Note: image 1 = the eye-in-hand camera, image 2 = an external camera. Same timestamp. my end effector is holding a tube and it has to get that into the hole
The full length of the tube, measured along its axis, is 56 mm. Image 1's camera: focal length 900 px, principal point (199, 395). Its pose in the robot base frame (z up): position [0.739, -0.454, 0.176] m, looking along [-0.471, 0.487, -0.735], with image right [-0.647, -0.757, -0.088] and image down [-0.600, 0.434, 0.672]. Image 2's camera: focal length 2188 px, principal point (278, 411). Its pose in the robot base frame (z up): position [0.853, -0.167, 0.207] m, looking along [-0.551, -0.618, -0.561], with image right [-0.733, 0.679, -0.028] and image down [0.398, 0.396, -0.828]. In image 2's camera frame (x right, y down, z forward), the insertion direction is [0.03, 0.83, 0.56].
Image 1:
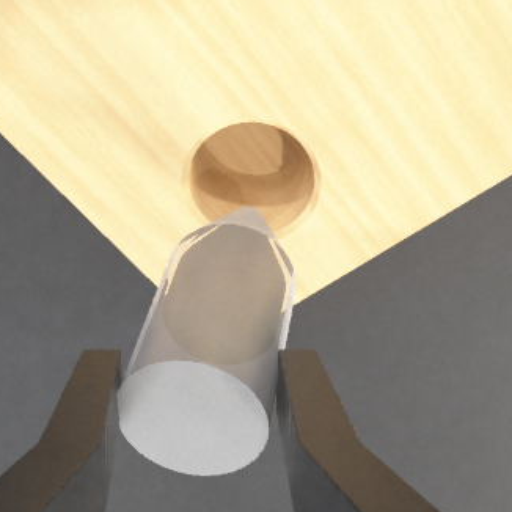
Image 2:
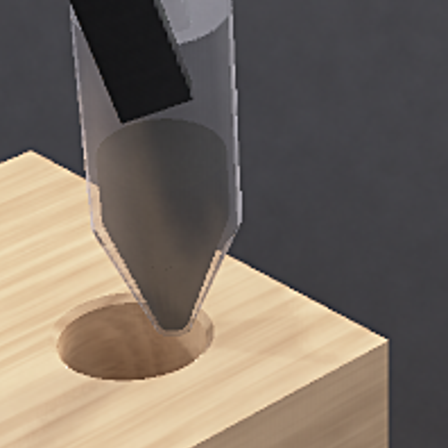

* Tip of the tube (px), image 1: (248, 219)
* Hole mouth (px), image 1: (250, 184)
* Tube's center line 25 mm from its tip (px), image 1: (226, 296)
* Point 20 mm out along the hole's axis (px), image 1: (245, 244)
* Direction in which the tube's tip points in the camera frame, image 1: [0.19, -0.66, 0.73]
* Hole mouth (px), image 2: (131, 334)
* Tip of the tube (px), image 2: (173, 325)
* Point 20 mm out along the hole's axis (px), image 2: (122, 221)
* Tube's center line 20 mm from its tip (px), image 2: (166, 219)
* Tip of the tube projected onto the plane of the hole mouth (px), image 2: (174, 333)
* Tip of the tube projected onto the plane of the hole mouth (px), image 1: (248, 215)
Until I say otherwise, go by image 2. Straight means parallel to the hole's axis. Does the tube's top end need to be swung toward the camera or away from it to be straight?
The top end needs to be swung away from the camera.
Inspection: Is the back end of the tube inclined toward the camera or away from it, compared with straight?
The back end is inclined 6° toward the camera.
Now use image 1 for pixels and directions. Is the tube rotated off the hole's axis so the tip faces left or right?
Right
